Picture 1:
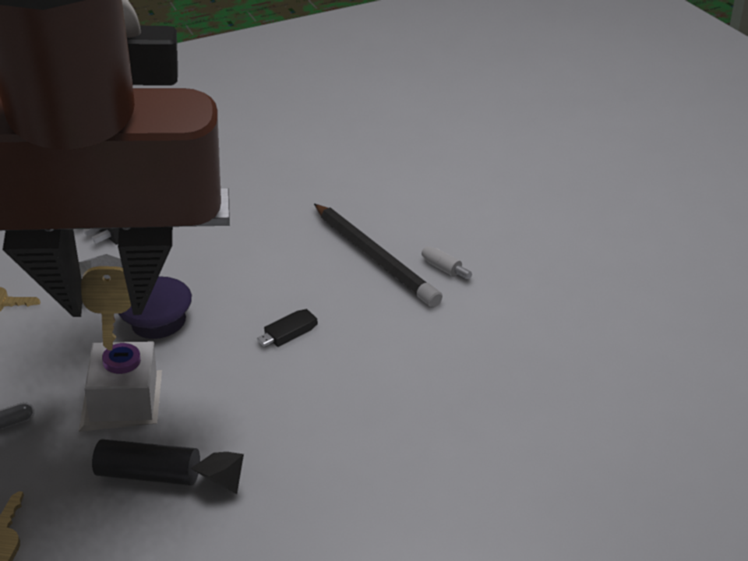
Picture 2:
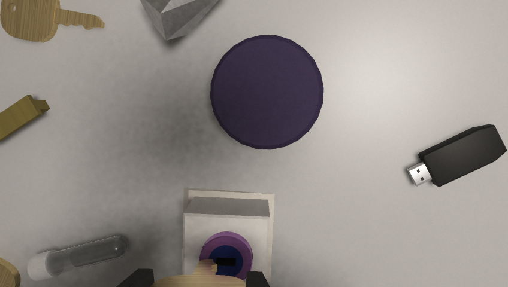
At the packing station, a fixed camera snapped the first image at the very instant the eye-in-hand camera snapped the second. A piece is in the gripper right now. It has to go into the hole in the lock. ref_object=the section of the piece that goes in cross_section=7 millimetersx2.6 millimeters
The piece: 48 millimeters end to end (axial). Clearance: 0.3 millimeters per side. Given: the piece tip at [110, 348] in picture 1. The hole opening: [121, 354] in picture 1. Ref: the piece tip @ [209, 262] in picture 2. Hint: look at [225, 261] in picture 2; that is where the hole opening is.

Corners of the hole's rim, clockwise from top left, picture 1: [114, 352], [128, 352], [128, 356], [113, 356]
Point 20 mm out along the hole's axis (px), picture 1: [117, 326]
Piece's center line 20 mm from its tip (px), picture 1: [108, 315]
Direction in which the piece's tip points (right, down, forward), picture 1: [-0.08, 0.90, 0.44]
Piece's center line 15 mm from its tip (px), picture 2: [205, 274]
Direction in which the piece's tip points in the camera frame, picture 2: [-0.03, 0.08, 1.00]
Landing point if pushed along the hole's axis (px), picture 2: [211, 258]
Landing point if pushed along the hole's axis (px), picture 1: [110, 353]
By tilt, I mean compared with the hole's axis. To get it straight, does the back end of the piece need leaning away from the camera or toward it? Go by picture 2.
Away from the camera
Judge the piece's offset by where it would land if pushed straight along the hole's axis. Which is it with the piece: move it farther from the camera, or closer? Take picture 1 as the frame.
Move it closer to the camera, 2 mm.
